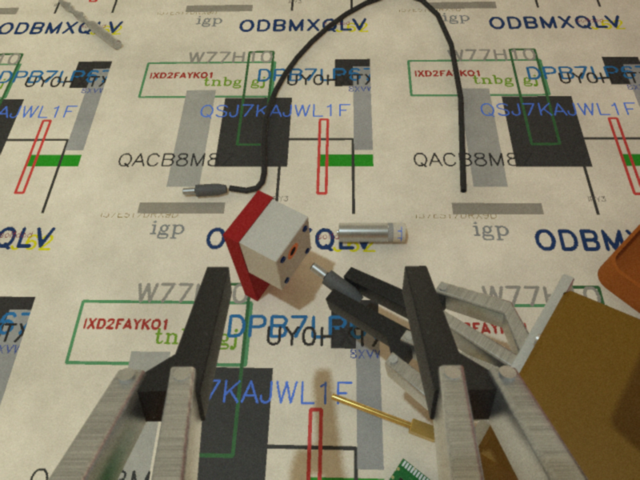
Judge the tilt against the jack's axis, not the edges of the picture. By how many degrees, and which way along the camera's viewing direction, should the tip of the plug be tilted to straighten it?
7° away from the camera

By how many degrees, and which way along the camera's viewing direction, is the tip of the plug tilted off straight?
7° toward the camera

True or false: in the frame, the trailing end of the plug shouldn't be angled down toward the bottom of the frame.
True

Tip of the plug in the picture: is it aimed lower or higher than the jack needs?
higher

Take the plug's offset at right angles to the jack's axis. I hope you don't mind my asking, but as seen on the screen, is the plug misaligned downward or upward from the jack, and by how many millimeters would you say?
Downward, 2.4 mm

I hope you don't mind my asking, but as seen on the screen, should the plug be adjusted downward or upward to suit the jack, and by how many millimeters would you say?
Upward, 2.4 mm

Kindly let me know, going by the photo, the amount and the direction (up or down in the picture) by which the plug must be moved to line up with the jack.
Up, 2.4 mm
